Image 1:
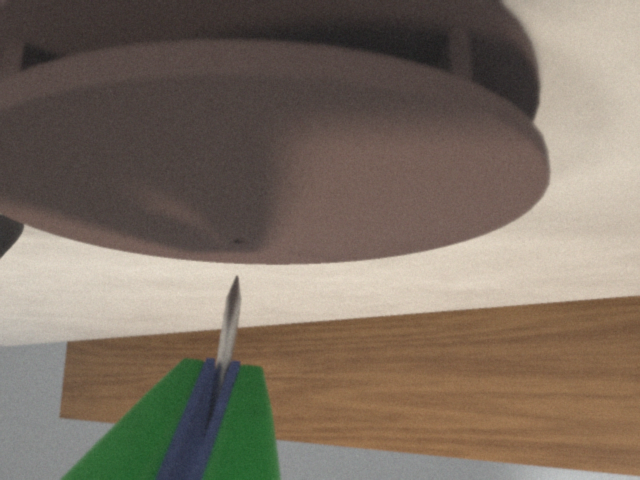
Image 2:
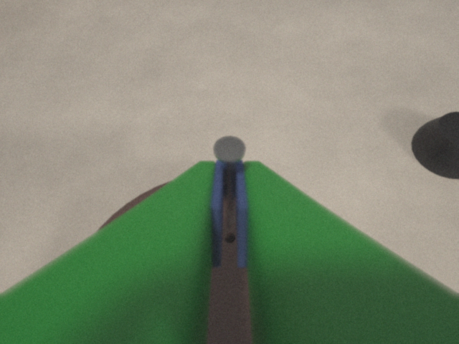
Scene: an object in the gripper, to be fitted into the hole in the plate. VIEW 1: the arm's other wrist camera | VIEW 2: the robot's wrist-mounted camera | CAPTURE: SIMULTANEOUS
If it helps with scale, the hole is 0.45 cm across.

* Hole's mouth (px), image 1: (241, 241)
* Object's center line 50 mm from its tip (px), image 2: (229, 149)
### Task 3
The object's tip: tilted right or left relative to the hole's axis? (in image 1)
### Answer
Right
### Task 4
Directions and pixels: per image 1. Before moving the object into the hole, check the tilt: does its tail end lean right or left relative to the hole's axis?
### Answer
Left
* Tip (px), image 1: (237, 275)
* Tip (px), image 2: (229, 228)
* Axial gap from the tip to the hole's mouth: 9.1 mm
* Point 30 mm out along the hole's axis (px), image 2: (220, 201)
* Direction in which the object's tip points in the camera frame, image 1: [0.10, -0.97, 0.23]
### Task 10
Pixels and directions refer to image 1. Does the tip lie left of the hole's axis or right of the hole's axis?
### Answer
Left
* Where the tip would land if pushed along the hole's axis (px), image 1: (238, 241)
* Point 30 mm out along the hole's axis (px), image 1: (237, 356)
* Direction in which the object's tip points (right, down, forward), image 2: [0.00, 0.56, 0.83]
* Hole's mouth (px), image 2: (230, 237)
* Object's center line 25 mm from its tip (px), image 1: (223, 373)
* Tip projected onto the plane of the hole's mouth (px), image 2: (231, 237)
